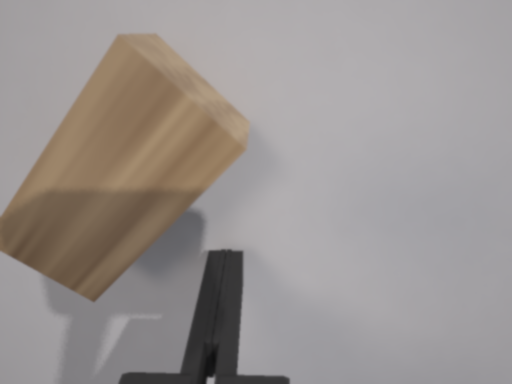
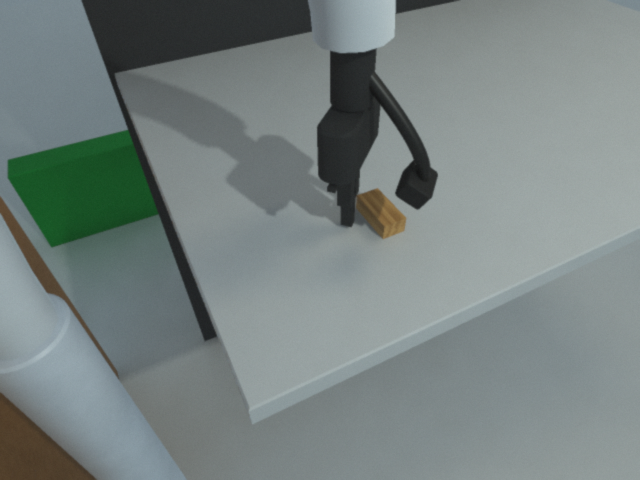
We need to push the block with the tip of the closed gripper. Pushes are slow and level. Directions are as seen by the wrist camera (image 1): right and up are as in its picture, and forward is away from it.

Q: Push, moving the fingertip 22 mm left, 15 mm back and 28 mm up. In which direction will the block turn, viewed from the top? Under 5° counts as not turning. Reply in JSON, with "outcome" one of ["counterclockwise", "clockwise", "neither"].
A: {"outcome": "neither"}

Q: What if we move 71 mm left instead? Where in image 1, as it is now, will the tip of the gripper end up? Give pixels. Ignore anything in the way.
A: [7, 265]

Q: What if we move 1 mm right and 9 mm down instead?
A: [229, 291]
